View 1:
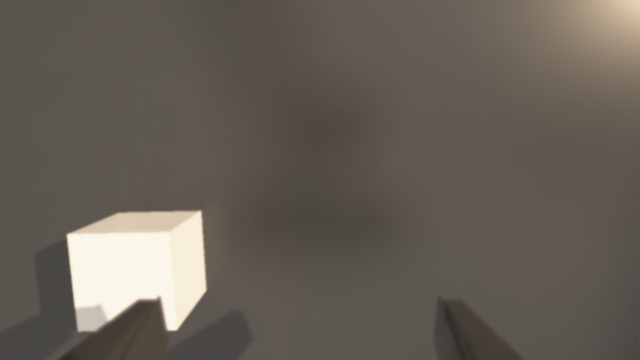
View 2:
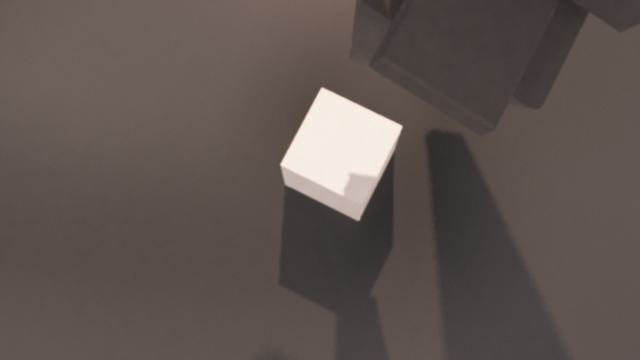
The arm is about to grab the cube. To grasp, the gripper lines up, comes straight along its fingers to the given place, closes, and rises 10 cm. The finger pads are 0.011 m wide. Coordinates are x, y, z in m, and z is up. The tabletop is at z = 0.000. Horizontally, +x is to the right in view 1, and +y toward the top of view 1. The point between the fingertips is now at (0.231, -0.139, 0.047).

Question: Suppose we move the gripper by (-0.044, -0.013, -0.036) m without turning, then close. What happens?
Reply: It's held firmly, and lifts cleanly.
